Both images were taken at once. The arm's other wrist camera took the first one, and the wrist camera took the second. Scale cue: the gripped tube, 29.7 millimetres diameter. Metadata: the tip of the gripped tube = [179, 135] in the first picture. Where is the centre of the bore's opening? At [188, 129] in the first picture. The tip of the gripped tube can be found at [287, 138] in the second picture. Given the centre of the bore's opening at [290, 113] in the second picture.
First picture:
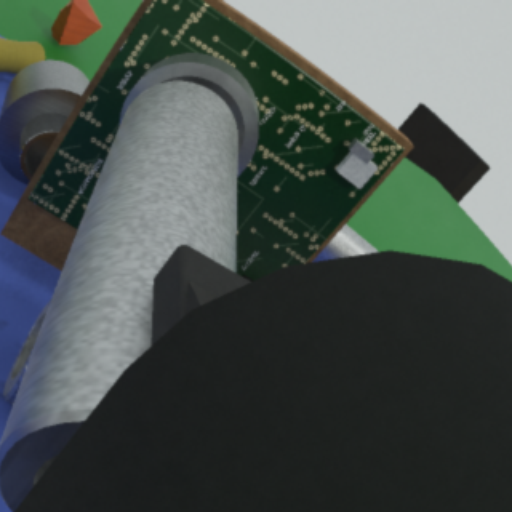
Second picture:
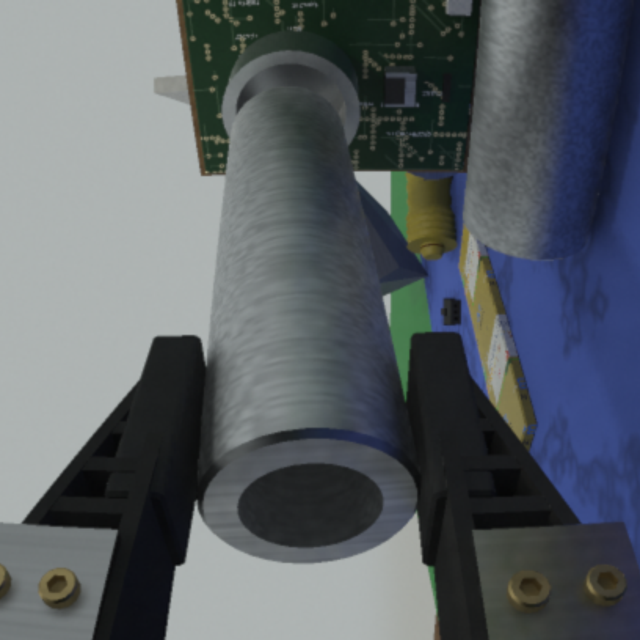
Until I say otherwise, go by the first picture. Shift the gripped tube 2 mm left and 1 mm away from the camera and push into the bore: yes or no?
No. That move goes the wrong way. Swing the gripped tube's rear end 3.2° left and 5.6° toward the camera, pivoting on its tip. Move the gripped tube 2 mm right and 1 mm away from the camera. Then guide it straight in.
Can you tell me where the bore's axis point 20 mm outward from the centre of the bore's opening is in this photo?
[181, 151]
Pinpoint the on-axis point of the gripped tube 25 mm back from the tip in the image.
[170, 177]
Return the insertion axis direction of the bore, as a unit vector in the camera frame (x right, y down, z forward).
[0.12, -0.59, 0.80]
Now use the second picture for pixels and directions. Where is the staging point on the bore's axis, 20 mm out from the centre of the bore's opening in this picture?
[286, 149]
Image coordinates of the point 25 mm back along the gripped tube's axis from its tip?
[289, 182]
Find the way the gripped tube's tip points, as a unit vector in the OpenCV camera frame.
[-0.08, -0.69, 0.72]
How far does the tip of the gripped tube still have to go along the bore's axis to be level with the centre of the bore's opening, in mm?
11 mm
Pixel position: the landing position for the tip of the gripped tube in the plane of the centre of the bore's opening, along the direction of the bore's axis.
[289, 120]
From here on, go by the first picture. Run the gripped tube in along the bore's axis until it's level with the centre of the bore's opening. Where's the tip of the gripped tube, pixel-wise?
[183, 124]
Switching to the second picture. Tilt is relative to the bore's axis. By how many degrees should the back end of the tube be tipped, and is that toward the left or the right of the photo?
3.8°, toward the left.
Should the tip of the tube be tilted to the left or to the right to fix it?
The tip should be tilted to the right.
